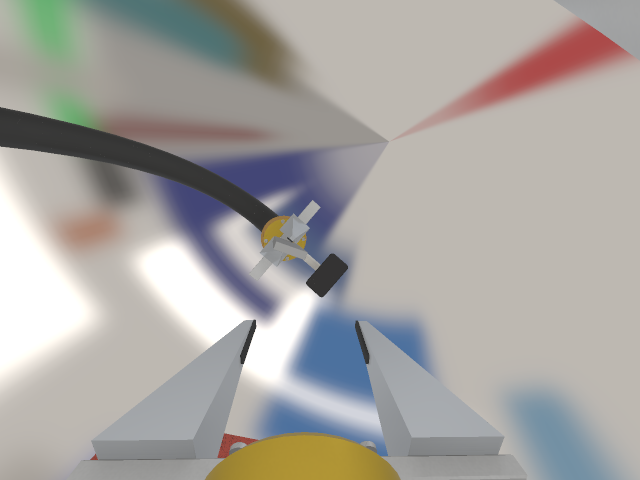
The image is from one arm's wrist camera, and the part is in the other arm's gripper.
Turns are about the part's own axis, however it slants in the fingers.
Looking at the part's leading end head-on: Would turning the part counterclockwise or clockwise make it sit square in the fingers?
Clockwise
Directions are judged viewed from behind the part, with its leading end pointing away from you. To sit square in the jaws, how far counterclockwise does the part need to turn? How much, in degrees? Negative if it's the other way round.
21
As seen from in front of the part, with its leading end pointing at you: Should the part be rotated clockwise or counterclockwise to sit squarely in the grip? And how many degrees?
21 degrees clockwise
